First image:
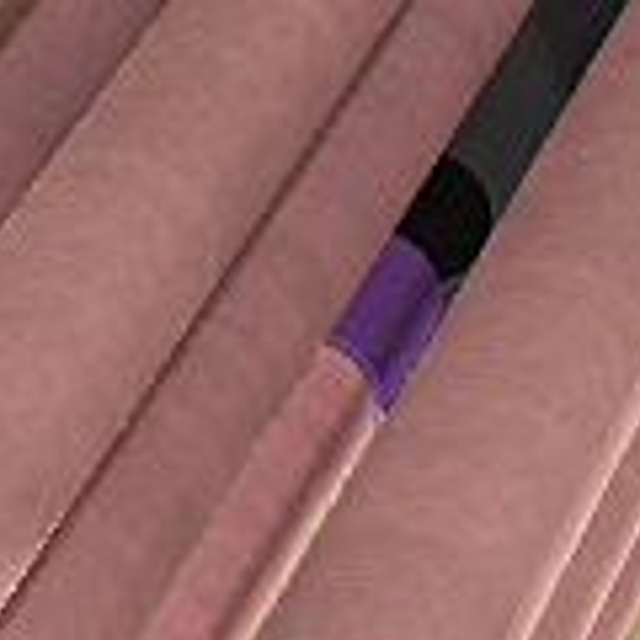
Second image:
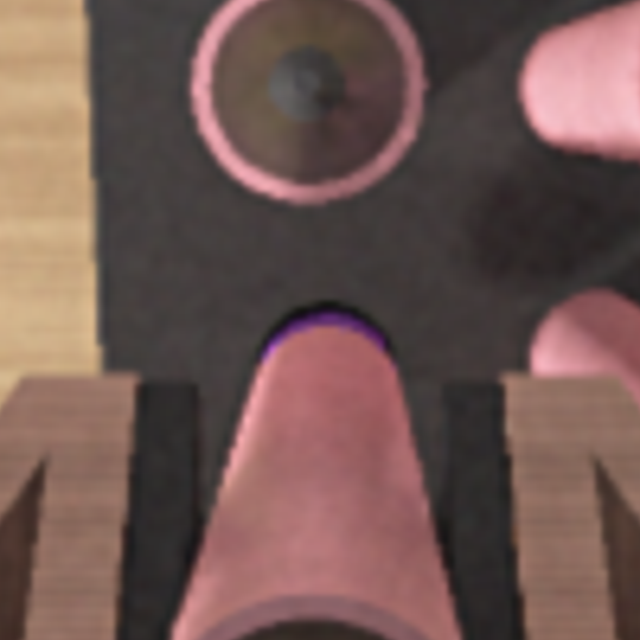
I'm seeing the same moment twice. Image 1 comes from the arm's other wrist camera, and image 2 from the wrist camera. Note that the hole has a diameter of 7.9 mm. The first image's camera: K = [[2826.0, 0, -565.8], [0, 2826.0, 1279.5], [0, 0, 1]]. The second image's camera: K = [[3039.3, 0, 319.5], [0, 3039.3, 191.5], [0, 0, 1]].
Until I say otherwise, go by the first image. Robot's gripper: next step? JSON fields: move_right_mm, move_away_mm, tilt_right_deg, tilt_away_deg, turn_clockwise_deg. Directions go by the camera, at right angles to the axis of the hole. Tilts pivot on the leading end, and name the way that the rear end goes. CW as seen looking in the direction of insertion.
{"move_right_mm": 0.0, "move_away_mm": 0.1, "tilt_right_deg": 0, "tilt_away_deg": 0, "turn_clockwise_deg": 0}
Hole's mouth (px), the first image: [417, 217]
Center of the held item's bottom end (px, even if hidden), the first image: [376, 283]
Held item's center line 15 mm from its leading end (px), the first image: [271, 452]
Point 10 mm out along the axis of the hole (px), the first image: [352, 323]
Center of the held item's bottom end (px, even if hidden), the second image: [328, 382]
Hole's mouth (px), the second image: [326, 371]
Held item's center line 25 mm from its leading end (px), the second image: [326, 428]
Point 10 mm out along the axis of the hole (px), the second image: [326, 387]
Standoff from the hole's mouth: 6 mm
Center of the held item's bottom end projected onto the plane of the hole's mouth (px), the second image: [328, 371]
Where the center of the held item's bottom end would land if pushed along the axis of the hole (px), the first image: [418, 215]
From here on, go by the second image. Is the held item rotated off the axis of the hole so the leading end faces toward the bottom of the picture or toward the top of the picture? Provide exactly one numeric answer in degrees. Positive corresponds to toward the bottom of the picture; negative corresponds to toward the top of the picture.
0
